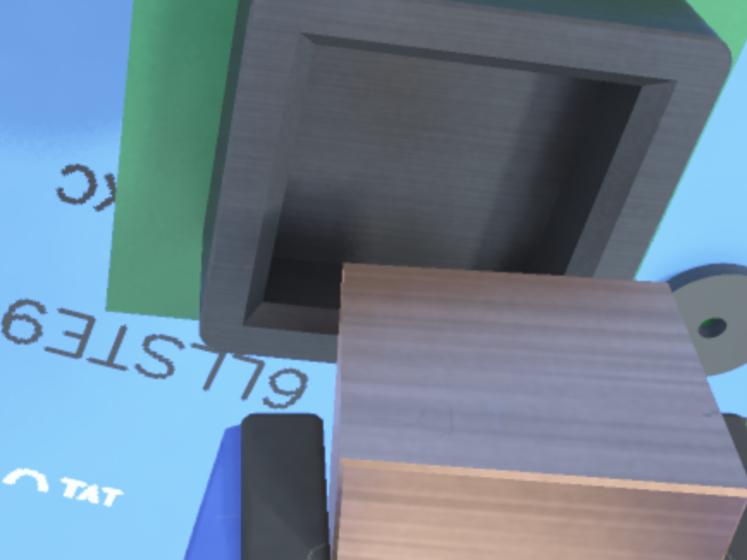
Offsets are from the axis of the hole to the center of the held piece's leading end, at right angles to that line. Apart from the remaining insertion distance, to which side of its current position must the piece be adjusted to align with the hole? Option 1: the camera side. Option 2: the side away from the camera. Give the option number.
1
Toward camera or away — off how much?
11 mm away from the camera.
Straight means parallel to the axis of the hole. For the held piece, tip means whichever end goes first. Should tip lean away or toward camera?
toward
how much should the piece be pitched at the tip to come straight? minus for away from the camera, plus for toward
+2.5°
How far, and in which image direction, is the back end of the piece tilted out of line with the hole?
5.6° to the left
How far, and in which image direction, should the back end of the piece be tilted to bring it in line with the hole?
5.6° to the right
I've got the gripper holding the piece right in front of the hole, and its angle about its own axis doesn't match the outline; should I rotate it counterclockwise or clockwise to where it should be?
Rotate it 8.4° clockwise.
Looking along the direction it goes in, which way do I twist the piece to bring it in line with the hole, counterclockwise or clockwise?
Twist it 8.4° clockwise.
